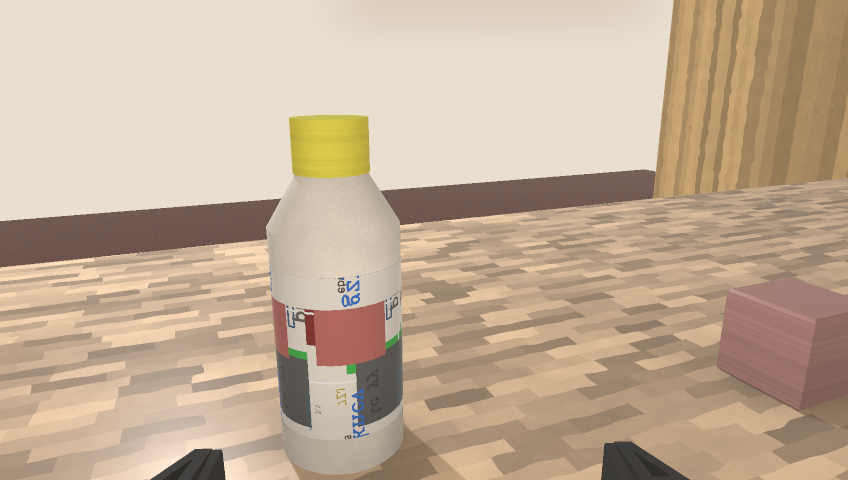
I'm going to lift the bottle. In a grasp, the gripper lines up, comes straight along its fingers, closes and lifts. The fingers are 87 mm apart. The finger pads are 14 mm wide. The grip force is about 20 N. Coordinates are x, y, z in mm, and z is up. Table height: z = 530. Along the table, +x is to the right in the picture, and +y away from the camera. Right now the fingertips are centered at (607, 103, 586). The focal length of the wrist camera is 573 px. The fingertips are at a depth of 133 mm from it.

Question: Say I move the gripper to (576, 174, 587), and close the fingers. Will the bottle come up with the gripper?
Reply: No.

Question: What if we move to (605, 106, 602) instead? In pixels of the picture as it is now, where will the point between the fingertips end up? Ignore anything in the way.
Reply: (404, 403)

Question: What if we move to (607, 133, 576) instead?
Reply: (416, 431)

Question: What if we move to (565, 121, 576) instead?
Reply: (256, 459)
